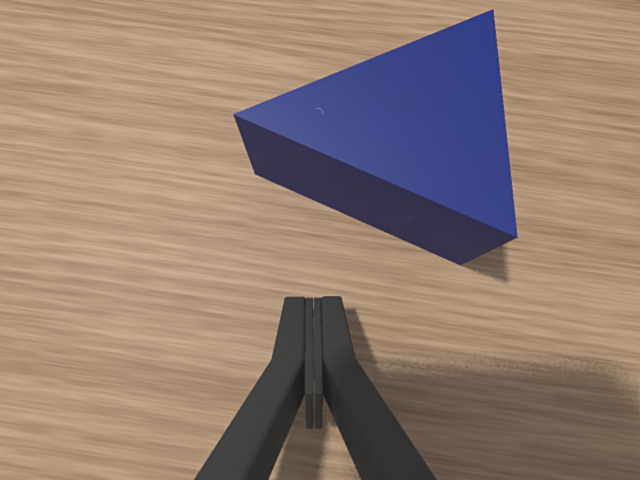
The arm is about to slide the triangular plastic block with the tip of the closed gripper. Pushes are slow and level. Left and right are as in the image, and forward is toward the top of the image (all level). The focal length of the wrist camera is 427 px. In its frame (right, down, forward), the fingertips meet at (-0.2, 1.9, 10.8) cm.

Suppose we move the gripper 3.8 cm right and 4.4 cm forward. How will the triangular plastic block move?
It slides, and turns counterclockwise by about 45° (seen from above).
